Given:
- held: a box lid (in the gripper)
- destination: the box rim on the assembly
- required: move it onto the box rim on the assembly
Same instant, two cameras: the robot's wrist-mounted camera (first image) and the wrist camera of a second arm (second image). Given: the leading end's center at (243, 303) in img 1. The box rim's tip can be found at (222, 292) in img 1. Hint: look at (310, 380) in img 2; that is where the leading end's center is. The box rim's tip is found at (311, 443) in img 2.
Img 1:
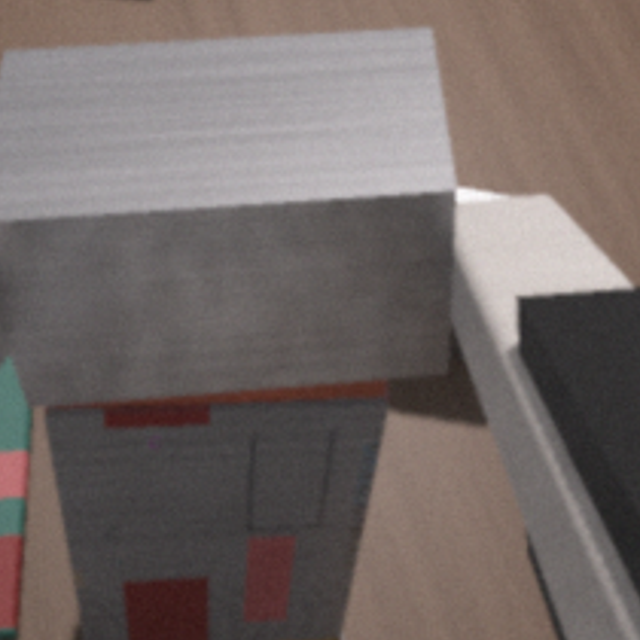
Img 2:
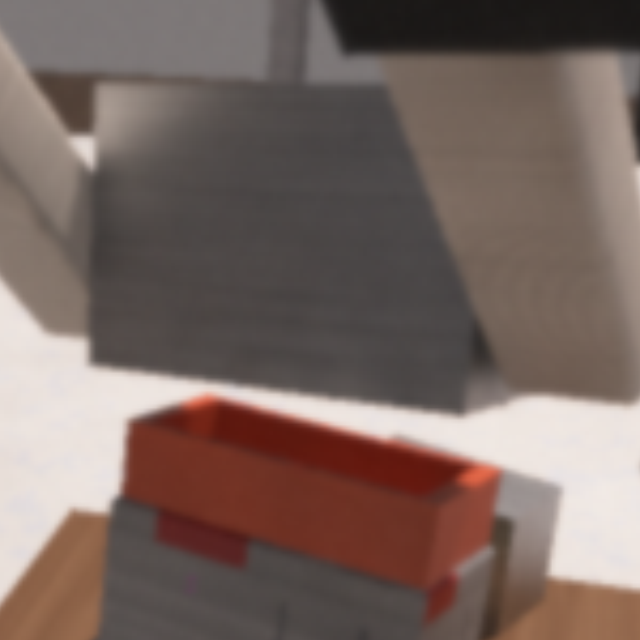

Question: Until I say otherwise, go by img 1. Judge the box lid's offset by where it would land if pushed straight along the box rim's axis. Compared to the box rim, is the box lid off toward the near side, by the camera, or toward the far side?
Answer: Toward the near side, 7.2 mm.
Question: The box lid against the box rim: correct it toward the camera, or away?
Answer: away
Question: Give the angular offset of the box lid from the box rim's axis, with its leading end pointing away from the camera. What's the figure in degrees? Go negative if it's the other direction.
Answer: -4
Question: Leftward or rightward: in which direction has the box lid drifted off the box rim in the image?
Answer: Rightward
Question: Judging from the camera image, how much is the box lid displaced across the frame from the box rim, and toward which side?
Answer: 2.3 mm toward the right
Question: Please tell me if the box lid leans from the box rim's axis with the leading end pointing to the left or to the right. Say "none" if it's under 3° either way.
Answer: Right
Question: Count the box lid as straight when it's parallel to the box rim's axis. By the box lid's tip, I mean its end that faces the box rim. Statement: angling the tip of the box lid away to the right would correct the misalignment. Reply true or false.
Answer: false
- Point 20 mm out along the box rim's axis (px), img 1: (225, 188)
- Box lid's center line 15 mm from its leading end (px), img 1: (231, 214)
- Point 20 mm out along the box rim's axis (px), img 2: (336, 266)
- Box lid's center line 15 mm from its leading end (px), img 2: (321, 235)
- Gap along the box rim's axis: 9.0 mm
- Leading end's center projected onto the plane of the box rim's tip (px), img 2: (298, 461)
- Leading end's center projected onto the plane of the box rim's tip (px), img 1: (241, 346)
